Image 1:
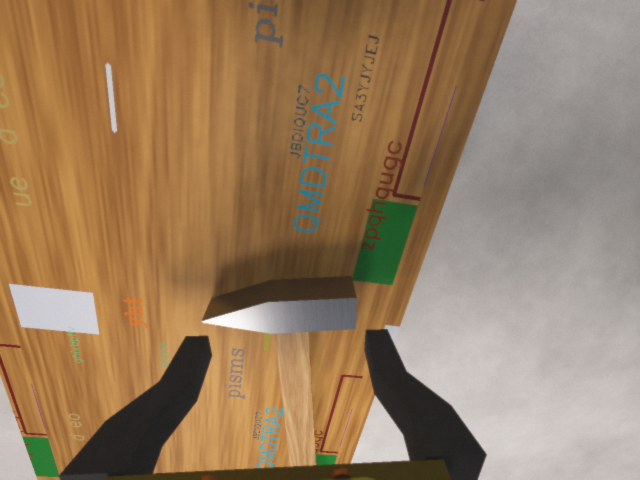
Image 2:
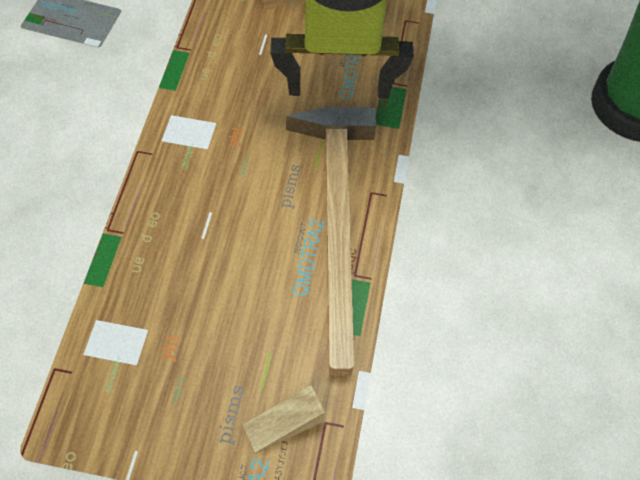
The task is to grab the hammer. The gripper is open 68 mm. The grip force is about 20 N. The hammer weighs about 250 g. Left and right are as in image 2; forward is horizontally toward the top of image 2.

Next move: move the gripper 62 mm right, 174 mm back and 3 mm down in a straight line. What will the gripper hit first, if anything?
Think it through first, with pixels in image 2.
Path of the gripper's tip: [339, 91] to [420, 266]
Height above the table: 46 mm to 44 mm
Nothing is in the way.
Answer: Nothing
